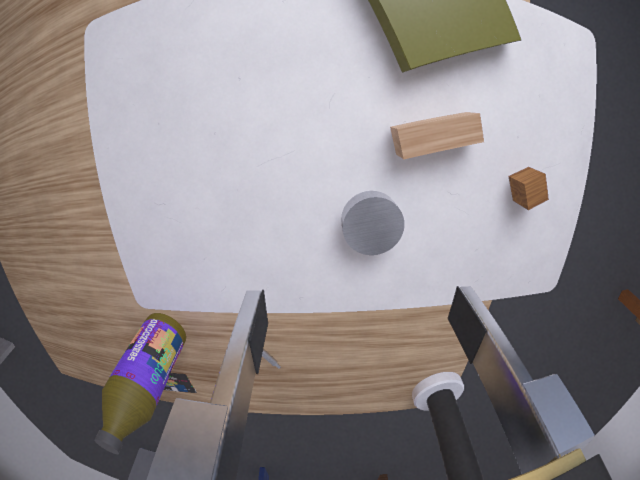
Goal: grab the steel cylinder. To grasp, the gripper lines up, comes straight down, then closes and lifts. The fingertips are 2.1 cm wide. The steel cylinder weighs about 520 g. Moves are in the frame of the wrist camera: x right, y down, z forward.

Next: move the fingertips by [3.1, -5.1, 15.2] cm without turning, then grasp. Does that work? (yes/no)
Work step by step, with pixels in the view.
Open fingertips: [325, 221] and [416, 221]
Their height above the table: 1.4 cm
Way in: clear.
The fingers overlap it by 0.8 cm from their tips.
Width at the pads: 6.1 cm
Once gripped, the pads press on it head-on.
Weight: about 520 g
Center of mass: [372, 223], 0.3 cm horizontally from the middle of where it's gripped
The pads can hold that.
Answer: yes

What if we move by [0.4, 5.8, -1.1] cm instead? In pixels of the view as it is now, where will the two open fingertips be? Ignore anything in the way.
[277, 421] and [454, 409]

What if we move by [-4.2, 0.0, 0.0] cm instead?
[186, 303] and [371, 306]

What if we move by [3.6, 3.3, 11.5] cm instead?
[331, 314] and [431, 310]

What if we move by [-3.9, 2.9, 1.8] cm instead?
[208, 345] and [369, 348]
